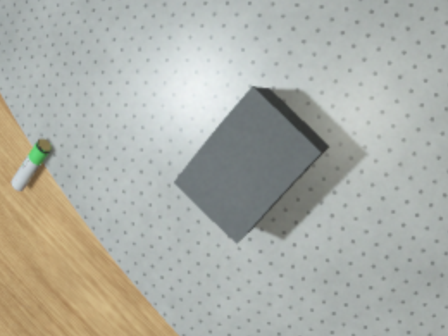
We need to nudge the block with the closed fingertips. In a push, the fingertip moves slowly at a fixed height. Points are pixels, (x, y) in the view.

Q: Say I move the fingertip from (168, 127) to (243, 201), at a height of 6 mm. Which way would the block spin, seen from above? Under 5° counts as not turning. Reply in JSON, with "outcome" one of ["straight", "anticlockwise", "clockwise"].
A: {"outcome": "anticlockwise"}
